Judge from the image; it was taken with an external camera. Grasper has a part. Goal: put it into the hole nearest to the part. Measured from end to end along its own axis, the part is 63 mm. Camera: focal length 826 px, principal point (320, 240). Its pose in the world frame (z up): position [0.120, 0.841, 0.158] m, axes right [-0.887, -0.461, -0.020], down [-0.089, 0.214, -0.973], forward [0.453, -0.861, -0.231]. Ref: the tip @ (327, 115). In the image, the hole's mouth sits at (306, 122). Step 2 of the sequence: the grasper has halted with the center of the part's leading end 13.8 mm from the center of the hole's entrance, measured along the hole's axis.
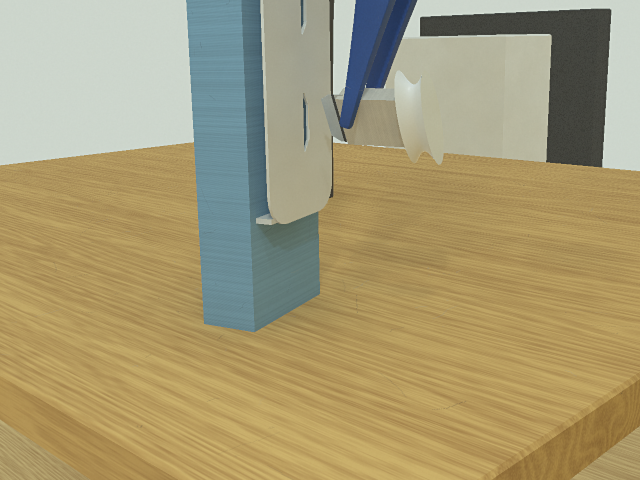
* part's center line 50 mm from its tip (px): (409, 118)
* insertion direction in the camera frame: [-0.89, -0.09, 0.45]
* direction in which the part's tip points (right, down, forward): [-0.87, -0.10, 0.48]
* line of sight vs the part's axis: 61 degrees
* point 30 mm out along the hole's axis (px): (353, 123)
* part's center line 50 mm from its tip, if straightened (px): (410, 117)
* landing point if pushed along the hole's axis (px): (306, 115)

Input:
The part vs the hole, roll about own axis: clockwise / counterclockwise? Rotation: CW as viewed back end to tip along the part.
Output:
counterclockwise

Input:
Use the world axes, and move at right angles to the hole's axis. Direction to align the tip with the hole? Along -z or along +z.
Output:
-z

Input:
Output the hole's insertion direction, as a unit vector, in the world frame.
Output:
[1.00, 0.00, 0.00]

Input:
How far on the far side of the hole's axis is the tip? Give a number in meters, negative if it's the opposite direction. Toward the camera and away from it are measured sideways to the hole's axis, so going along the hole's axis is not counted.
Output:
0.000

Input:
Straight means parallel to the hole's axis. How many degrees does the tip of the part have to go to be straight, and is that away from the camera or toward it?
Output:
2°, toward the camera

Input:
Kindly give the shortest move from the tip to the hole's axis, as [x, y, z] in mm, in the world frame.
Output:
[0.0, 0.3, -3.8]
